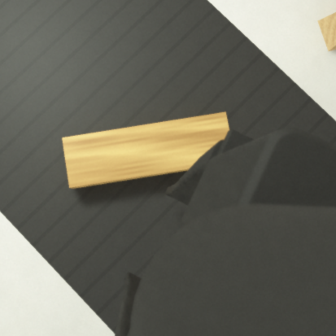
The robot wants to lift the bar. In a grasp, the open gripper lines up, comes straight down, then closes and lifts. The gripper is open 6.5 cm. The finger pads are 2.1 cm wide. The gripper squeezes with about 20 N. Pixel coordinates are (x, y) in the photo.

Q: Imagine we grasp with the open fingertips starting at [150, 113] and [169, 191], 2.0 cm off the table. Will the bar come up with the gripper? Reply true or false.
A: true
